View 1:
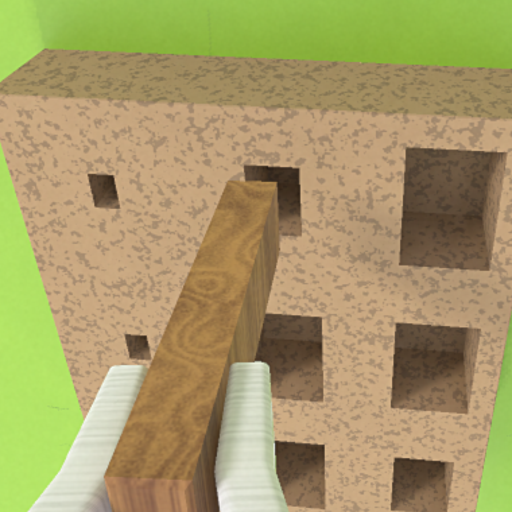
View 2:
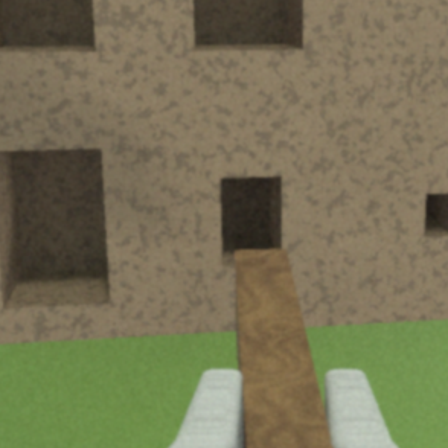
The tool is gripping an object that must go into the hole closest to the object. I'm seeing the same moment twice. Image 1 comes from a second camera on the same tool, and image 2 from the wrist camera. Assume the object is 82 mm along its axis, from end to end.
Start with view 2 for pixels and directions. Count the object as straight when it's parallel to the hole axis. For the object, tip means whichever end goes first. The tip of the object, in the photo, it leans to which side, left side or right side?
right

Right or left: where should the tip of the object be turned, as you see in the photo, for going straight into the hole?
left

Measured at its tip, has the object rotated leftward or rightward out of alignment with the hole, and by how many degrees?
Rightward, 4°

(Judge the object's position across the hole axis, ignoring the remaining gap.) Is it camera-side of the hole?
No.

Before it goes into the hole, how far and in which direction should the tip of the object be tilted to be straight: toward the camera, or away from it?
3° away from the camera
